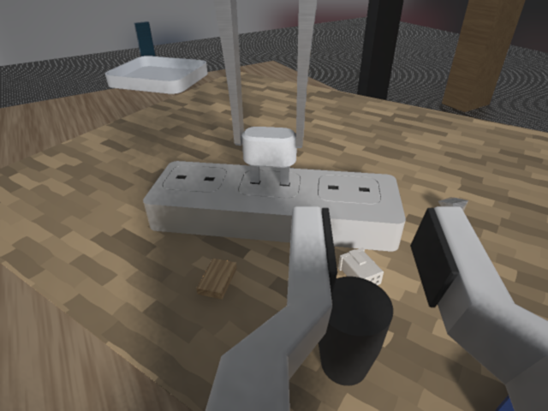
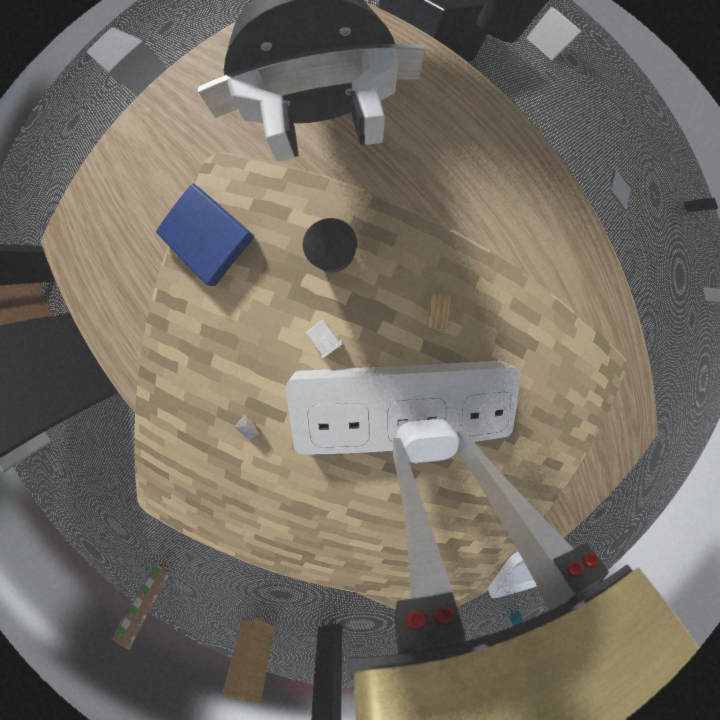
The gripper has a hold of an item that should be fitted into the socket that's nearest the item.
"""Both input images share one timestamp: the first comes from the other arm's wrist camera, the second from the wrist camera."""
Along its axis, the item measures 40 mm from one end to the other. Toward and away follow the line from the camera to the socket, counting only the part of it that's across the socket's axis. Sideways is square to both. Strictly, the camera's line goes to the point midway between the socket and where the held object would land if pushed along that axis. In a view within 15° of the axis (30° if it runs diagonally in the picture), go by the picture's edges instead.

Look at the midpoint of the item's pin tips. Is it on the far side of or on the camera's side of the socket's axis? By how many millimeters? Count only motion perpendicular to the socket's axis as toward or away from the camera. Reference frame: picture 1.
Camera's side, 0.1 mm
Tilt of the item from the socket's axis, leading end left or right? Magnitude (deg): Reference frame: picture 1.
0°
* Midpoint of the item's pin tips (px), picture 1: x=270, y=182
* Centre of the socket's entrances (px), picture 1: x=270, y=183
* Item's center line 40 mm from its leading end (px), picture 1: x=269, y=132
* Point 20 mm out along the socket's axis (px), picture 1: x=269, y=159
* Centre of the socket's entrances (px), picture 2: x=417, y=421
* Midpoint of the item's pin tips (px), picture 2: x=417, y=421
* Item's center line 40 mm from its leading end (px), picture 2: x=431, y=449
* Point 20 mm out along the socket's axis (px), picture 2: x=423, y=433
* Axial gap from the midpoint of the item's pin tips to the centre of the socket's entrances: 0.5 mm
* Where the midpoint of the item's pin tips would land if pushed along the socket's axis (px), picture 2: x=417, y=421
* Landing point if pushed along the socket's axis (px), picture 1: x=270, y=183
